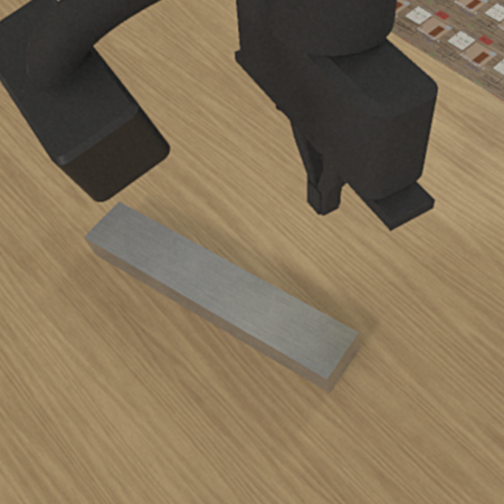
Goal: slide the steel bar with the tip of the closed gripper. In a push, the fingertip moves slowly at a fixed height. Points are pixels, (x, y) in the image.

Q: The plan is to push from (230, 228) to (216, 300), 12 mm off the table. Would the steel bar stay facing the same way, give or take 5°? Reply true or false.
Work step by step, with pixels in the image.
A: In the image, it goes mostly down.
The center of mass is at (217, 290).
The push's line passes through the center of mass.
Pushing down, through the center of mass, slides it with almost no turn.
Answer: true
